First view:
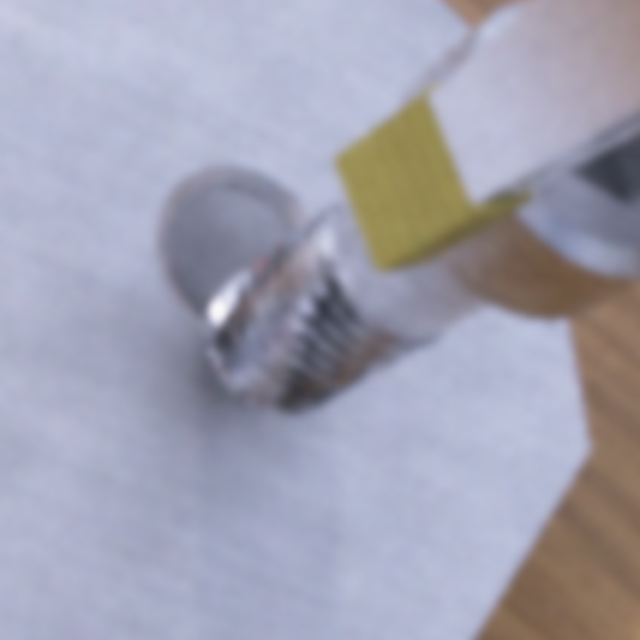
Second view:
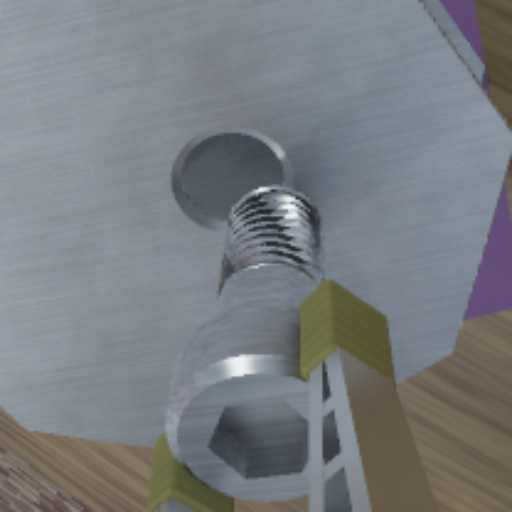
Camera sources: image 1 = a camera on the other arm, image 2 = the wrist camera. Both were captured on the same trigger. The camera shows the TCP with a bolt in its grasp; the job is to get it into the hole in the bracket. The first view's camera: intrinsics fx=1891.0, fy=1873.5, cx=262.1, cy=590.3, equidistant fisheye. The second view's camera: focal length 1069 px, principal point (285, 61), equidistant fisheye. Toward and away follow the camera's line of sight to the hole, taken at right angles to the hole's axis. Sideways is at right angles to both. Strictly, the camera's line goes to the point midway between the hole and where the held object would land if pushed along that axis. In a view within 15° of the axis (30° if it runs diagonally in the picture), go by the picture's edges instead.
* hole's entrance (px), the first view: (244, 255)
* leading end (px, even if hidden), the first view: (273, 345)
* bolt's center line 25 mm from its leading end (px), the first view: (379, 274)
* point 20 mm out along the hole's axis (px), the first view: (326, 201)
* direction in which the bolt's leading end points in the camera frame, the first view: [-0.49, 0.23, 0.84]
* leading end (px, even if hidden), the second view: (275, 224)
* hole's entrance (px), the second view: (232, 182)
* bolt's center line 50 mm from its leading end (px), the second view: (267, 374)
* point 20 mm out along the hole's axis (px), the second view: (229, 234)
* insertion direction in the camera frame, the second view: [-0.01, -0.40, 0.92]
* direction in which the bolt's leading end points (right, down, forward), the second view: [0.02, -0.37, 0.93]
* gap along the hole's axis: 1.5 mm
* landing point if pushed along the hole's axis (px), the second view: (275, 220)
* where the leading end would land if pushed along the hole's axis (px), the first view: (267, 349)

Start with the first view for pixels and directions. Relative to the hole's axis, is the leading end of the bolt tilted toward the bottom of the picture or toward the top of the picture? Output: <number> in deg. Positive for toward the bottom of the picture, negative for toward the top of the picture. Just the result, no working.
2

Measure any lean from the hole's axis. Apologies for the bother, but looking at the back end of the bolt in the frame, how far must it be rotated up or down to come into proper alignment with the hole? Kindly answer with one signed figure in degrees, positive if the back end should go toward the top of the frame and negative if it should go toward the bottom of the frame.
-2°
